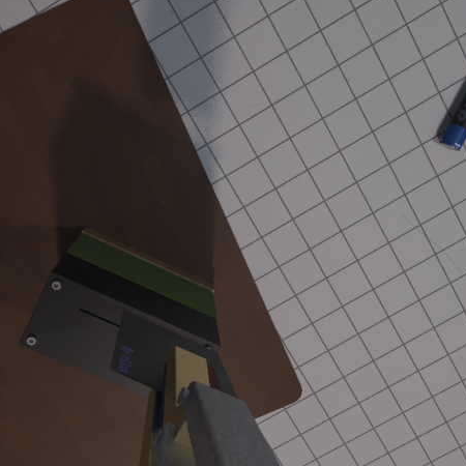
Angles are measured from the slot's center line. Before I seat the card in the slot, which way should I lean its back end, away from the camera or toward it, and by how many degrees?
Away from the camera, by 10 degrees.

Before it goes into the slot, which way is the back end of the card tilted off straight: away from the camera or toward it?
The back end is tilted 10° toward the camera.

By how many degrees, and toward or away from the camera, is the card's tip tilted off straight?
10 degrees, away from the camera.

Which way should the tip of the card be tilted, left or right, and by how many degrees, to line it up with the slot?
Right, 2 degrees

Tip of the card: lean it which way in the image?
Right

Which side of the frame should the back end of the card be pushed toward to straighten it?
Left

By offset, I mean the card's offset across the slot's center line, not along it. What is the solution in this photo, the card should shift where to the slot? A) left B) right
A

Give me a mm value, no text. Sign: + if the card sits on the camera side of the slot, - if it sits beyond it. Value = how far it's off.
6

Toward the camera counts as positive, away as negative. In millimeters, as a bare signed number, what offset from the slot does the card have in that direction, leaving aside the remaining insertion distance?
6
